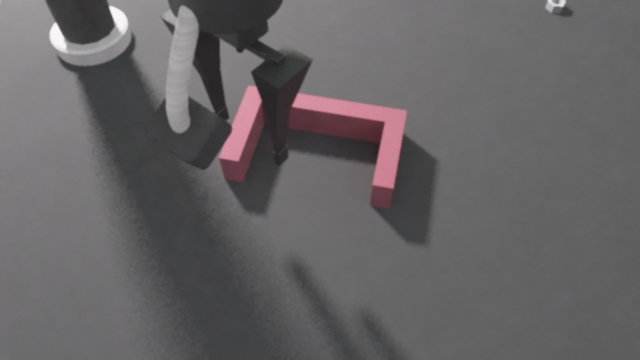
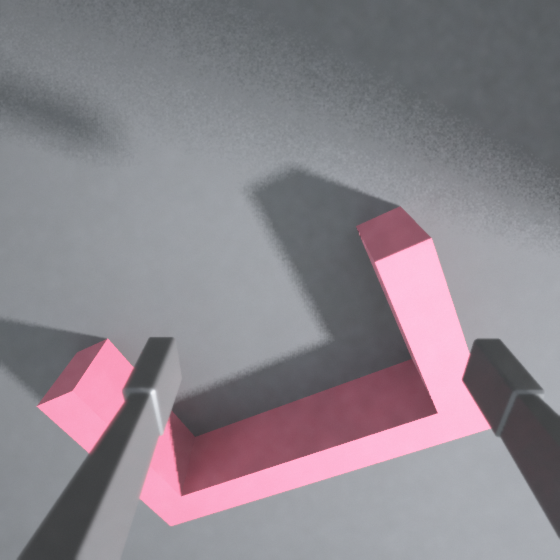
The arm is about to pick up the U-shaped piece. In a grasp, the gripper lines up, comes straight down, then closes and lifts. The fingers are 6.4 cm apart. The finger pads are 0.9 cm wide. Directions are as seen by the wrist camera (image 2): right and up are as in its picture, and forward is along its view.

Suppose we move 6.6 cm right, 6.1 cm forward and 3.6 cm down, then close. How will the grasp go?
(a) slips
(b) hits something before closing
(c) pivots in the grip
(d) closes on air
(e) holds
d

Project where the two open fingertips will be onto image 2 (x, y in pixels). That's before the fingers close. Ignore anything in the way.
(393, 417) and (557, 418)
